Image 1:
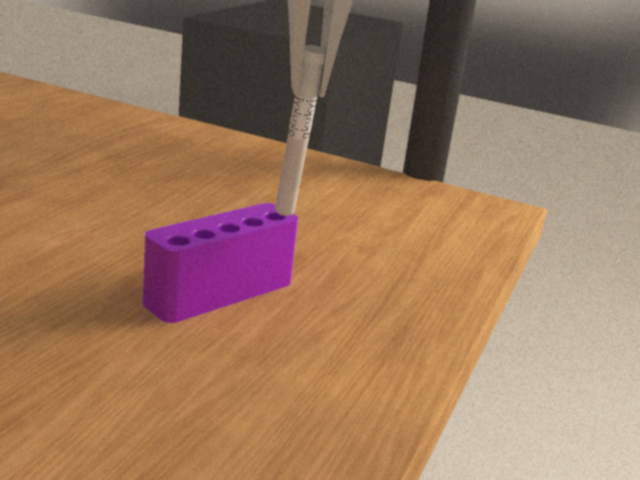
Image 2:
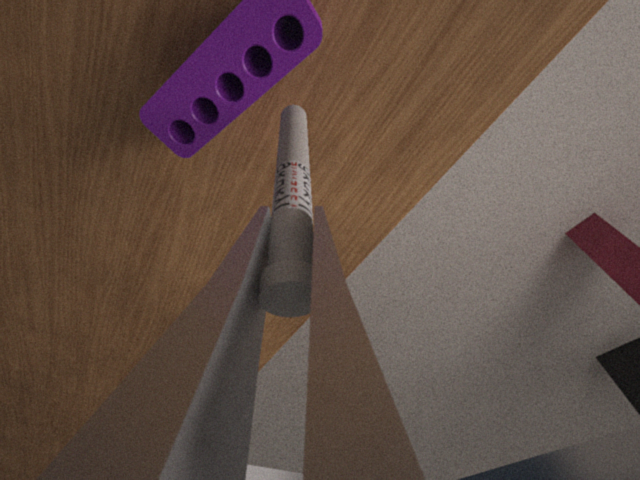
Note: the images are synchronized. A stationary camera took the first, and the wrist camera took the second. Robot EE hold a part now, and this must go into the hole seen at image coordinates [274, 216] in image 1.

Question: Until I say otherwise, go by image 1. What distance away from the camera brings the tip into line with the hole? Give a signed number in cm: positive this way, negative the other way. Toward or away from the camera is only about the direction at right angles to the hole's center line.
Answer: 3.3
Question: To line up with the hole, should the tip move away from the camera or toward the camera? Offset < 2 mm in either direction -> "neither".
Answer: Away
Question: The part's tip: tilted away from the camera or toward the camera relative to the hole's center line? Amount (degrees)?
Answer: Away, 5.0°
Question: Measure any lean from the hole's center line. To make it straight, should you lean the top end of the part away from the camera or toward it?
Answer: away
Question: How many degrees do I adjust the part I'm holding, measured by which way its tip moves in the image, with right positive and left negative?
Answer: 3.9°
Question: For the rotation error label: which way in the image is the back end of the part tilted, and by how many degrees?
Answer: Right, 3.9°
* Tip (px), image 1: (284, 211)
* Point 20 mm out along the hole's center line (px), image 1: (277, 189)
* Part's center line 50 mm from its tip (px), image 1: (297, 140)
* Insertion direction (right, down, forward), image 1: [-0.12, 0.90, 0.41]
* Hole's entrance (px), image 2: (288, 33)
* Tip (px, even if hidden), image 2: (293, 117)
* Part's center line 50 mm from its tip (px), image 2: (292, 170)
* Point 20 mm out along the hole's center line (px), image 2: (284, 38)
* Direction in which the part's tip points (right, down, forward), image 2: [-0.06, -0.70, 0.71]
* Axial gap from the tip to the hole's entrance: 1.8 cm
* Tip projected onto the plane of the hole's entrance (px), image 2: (295, 106)
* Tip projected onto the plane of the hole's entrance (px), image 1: (281, 236)
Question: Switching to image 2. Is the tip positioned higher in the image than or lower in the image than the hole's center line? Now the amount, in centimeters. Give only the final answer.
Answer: Lower, 3.3 cm
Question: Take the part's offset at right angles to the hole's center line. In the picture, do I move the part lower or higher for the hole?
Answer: Move it higher in the picture.
